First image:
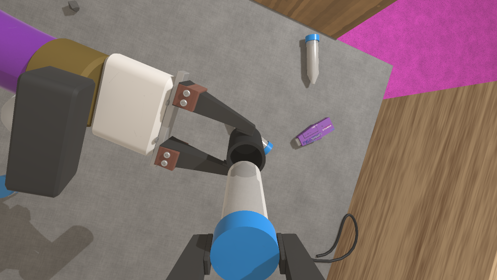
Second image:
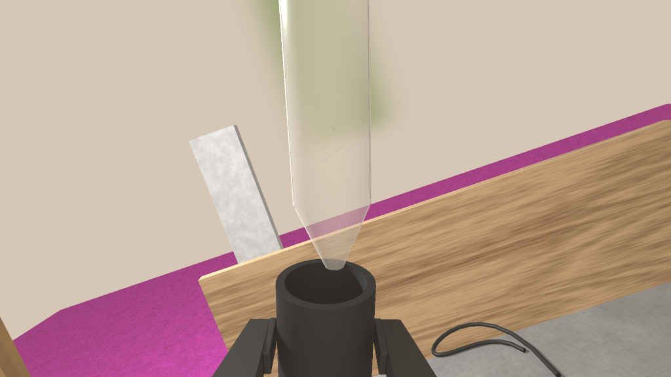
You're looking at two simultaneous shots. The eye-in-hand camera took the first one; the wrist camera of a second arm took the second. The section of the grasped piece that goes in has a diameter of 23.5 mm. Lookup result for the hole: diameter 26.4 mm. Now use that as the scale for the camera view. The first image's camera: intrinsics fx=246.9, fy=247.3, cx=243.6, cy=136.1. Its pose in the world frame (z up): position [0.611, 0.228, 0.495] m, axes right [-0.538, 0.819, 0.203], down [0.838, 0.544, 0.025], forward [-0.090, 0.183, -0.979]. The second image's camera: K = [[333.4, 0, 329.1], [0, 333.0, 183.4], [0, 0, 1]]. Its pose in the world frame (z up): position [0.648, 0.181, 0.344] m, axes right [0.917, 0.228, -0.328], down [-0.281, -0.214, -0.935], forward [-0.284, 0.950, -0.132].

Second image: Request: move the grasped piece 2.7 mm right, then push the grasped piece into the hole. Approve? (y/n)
No. That move goes the wrong way. Swing the grasped piece's tail end 3° right, pivoting on its tip. Shift the grasped piece 2.7 mm left. Then guide it straight in.
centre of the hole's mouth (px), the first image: (246, 159)
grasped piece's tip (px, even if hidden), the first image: (244, 165)
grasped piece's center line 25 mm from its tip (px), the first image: (244, 178)
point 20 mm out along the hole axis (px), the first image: (246, 170)
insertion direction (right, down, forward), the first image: [0.00, -0.31, 0.95]
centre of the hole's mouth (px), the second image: (325, 280)
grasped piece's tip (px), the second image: (334, 265)
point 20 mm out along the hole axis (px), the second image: (326, 221)
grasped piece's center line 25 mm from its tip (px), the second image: (331, 189)
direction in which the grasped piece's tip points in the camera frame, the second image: [0.04, 0.97, 0.24]
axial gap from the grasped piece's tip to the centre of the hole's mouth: 5.6 mm
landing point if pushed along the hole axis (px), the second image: (334, 281)
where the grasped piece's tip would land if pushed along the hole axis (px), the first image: (244, 162)
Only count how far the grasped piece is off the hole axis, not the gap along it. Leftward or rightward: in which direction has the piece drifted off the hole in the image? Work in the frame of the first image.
Leftward
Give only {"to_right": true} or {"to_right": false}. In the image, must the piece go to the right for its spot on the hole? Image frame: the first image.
{"to_right": true}
